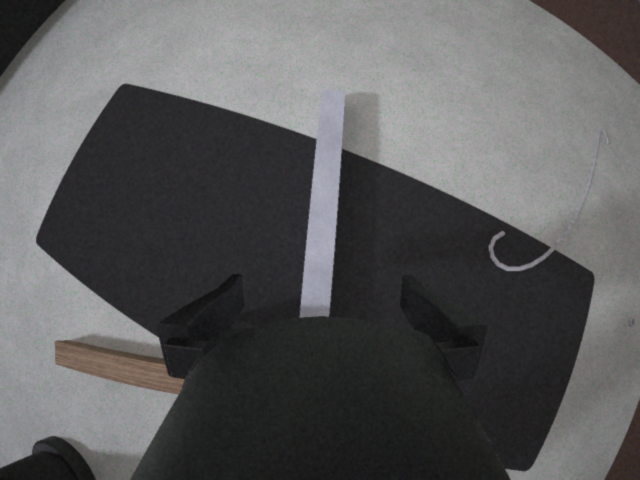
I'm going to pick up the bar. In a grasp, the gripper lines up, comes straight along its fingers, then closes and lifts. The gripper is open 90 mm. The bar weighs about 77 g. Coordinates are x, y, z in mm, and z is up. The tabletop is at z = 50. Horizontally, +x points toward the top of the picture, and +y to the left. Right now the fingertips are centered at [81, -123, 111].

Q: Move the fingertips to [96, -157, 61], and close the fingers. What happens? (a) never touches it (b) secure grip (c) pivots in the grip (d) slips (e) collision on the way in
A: e

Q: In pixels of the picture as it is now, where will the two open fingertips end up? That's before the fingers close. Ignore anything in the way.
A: [305, 275] and [426, 274]

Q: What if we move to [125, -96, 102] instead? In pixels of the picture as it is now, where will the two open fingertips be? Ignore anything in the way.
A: [208, 221] and [350, 220]
